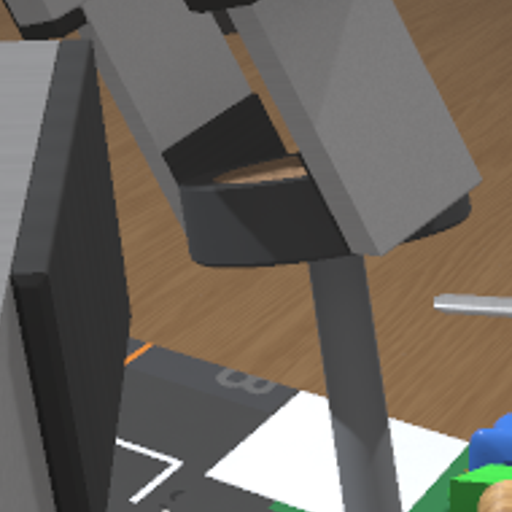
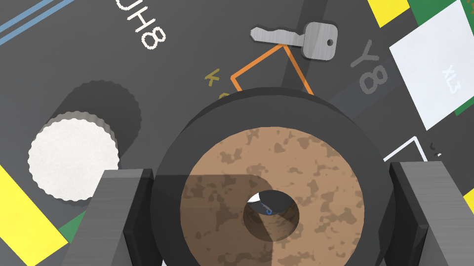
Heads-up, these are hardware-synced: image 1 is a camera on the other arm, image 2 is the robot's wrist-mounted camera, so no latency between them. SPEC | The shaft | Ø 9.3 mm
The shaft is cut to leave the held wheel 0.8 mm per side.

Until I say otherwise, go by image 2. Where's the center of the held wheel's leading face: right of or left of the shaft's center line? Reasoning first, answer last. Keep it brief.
Leading end at (269, 192), shaft at (279, 193)
Gap along the axis ≈ 2.5 mm
Pushed straight on, it lands at (270, 189)
Its miss has a component of 9.6 px left
Scale that way ≈ 4.43 px/mm
Offset = 9.6 / 4.43 = 2.2 mm
=> left

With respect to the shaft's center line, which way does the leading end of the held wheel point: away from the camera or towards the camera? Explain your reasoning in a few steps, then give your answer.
Leading end at (269, 192)
10 mm back along its center line: (270, 210)
If it were straight, that would be at (267, 207)
The difference has a component of 2.6 px away from the camera
At about 4.78 px/mm, that's 2.6 / 4.78 = 0.5 mm
Its back end leans asin(0.5 / 10) = 3° that way, so its leading end points towards the camera
=> towards

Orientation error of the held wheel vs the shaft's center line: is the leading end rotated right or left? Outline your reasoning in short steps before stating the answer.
Leading end at (269, 192)
10 mm back along its center line: (270, 210)
If it were straight, that would be at (267, 207)
The difference has a component of 4.0 px right
At about 5.05 px/mm, that's 4.0 / 5.05 = 0.8 mm
Its back end leans asin(0.8 / 10) = 5° that way, so its leading end points left
=> left

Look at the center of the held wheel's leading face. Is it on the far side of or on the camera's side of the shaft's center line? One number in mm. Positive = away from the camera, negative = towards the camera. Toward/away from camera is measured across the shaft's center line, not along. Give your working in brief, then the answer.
Image 2: leading end at (269, 192), shaft at (279, 193)
Image 1: leading end at (331, 236), shaft at (334, 252)
Let g be the gap along the axis, d the offset away from image 2's camera, and s the offset to the right in image 2
s ≈ -2.2 mm
In image 2 it looks 0.0 mm out along the axis: 0.3 g + 0.95 d + 0.03 s = 0.0
In image 1 it looks 2.6 mm out along the axis: 1.0 g - 0.02 d - 0.05 s = 2.6
Solving: g = 2.5 mm, d = -0.7 mm
=> -0.7
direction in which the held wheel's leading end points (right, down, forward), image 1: [0.17, 0.98, -0.05]
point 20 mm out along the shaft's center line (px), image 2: (276, 226)
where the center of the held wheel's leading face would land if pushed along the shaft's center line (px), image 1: (333, 251)
